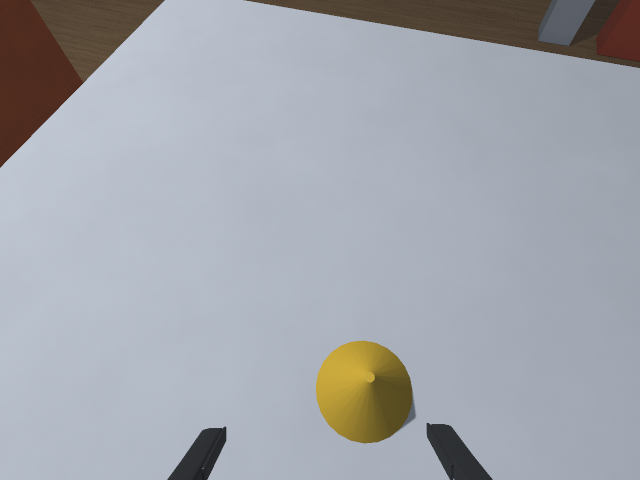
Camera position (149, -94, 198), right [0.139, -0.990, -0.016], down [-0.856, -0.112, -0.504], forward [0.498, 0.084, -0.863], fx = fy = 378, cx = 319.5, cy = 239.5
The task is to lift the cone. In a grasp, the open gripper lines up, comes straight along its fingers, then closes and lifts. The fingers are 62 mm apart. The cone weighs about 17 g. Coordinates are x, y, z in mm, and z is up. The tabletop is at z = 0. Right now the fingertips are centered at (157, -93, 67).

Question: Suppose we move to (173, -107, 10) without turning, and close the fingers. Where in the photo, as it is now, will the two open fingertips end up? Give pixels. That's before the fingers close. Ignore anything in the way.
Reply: (294, 406) and (429, 403)

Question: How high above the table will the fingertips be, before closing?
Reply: 10 mm

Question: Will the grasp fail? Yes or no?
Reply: Yes
